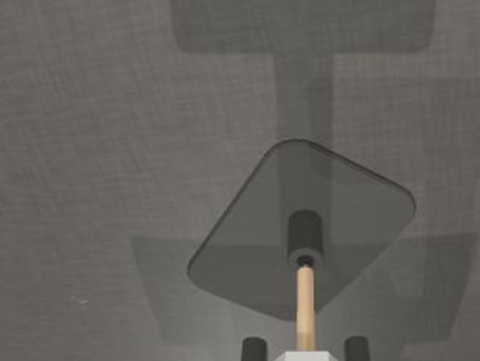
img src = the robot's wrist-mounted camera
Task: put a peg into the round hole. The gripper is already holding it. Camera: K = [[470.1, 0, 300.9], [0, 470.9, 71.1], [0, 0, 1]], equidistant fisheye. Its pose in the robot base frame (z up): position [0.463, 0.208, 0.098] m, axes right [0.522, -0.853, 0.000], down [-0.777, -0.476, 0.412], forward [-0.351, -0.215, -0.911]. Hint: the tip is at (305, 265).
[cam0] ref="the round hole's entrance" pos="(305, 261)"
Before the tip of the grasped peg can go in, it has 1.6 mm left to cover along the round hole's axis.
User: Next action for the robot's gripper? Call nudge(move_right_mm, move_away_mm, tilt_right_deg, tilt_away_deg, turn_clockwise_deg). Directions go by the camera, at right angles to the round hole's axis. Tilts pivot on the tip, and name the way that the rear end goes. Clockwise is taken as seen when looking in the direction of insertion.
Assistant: nudge(0.0, 0.0, 0, 0, 0)
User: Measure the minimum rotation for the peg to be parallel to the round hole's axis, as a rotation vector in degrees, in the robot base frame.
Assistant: [0, 0, 0]
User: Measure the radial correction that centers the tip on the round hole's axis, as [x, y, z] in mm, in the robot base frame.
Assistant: [0.0, 0.0, 0.0]
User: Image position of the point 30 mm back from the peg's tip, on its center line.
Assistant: (305, 354)
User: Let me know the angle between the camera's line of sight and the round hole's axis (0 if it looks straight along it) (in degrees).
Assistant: 47 degrees
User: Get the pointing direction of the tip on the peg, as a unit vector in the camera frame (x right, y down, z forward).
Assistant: [0.00, -0.42, 0.91]
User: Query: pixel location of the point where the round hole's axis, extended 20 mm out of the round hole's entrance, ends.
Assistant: (306, 317)
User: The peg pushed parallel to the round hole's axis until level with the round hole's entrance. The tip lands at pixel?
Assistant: (305, 261)
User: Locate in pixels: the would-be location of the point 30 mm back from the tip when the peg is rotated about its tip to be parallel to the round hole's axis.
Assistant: (306, 354)
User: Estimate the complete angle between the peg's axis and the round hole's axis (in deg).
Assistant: 0 degrees
